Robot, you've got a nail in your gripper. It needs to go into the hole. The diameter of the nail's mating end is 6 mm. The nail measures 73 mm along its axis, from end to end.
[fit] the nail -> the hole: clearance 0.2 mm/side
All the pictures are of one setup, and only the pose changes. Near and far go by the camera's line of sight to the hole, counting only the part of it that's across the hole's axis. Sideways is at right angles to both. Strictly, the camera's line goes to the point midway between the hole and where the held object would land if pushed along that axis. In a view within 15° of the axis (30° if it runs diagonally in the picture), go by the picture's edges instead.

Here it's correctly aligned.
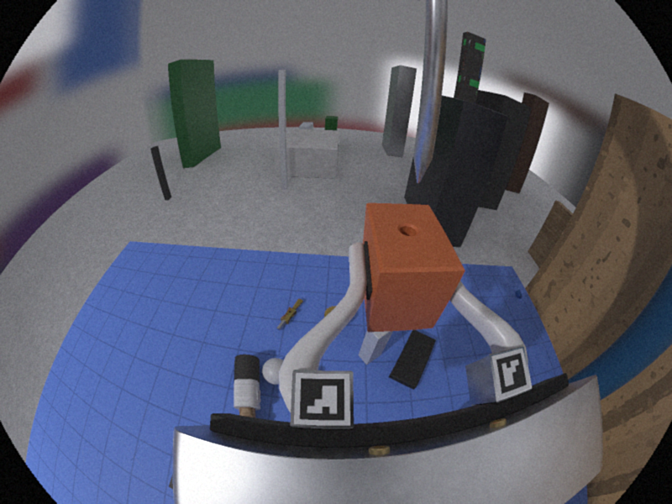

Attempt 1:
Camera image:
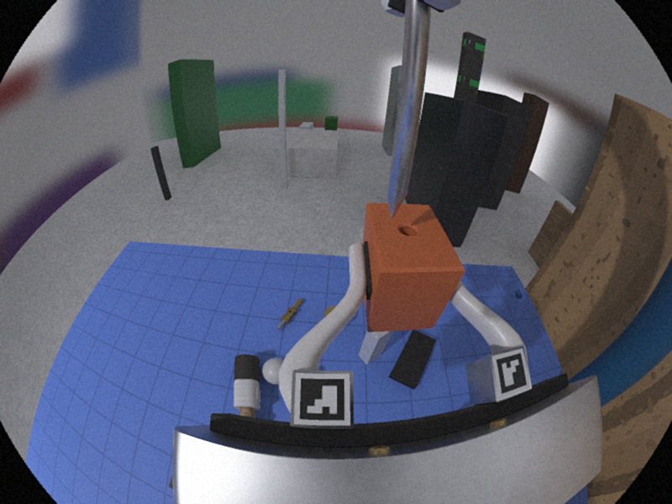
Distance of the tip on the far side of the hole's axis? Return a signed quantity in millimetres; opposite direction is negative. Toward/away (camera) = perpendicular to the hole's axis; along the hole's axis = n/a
-8
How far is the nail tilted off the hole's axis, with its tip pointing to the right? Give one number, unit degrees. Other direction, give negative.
-1
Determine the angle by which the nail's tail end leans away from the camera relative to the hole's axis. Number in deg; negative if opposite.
-2
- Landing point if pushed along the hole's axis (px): (388, 238)
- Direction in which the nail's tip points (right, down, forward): [-0.01, 0.72, 0.70]

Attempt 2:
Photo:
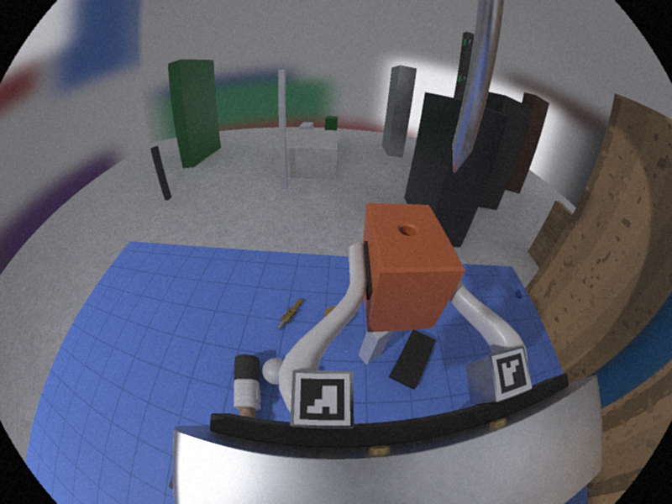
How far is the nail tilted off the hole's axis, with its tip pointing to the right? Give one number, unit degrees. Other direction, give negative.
-3
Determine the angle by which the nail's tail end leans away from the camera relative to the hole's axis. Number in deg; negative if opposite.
-12
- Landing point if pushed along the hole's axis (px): (436, 236)
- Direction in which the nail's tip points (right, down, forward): [0.05, 0.58, 0.81]

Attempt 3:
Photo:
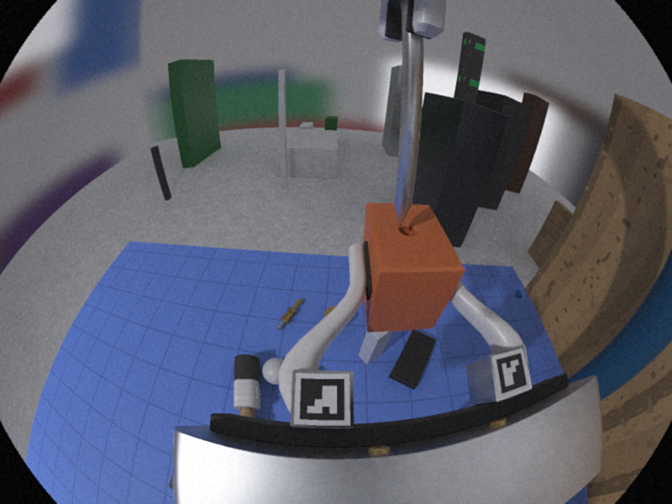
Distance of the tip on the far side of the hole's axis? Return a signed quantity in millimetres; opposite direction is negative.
-4
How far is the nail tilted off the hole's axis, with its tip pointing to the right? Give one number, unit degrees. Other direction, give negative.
3
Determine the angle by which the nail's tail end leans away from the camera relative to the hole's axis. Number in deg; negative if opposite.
4
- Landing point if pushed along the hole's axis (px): (398, 232)
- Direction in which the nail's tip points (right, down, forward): [0.02, 0.80, 0.60]

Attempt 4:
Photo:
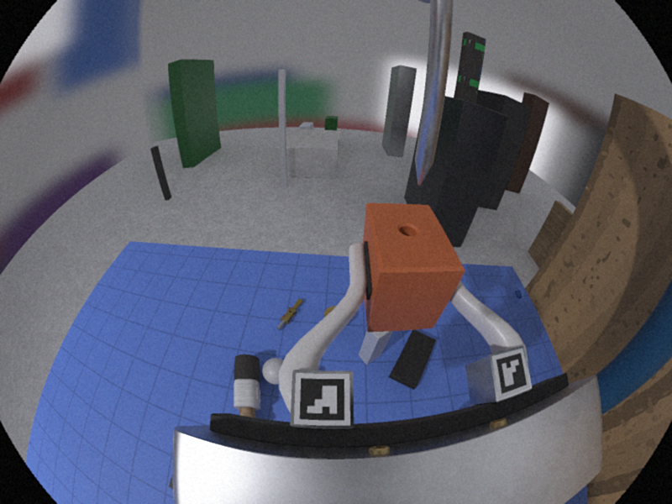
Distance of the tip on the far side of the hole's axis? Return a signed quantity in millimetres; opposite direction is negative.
3
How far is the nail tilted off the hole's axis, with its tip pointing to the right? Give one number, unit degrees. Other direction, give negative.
-1
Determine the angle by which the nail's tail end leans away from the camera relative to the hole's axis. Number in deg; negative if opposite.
-4
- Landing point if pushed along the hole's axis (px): (410, 225)
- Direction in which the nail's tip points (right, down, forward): [0.02, 0.69, 0.72]

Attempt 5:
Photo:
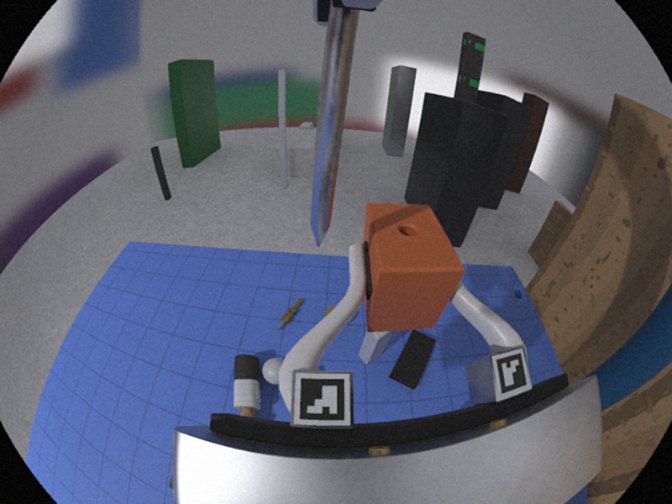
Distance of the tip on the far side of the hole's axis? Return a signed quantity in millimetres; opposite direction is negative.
-17
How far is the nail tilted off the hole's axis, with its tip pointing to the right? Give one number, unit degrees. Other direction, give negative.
-7
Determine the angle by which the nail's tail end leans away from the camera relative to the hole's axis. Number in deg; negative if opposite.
-1
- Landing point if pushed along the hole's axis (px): (318, 251)
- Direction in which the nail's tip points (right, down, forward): [-0.11, 0.72, 0.69]

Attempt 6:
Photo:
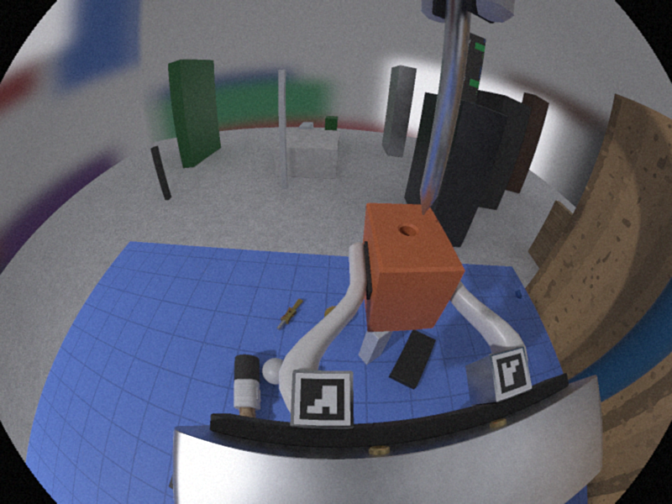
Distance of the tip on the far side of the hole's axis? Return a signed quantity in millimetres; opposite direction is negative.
0
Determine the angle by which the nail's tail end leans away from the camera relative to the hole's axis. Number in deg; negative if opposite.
-9
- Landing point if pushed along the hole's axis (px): (418, 232)
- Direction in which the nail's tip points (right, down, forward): [0.04, 0.64, 0.77]

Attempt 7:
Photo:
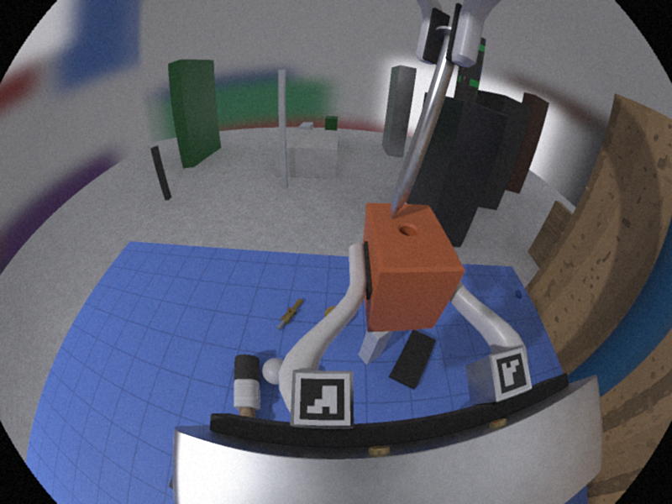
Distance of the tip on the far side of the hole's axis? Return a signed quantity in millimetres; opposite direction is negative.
5
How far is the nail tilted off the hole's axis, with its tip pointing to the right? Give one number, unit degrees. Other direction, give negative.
-11
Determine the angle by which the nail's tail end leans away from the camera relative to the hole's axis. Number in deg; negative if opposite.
11
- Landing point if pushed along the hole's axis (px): (391, 219)
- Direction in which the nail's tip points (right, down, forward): [-0.25, 0.80, 0.55]
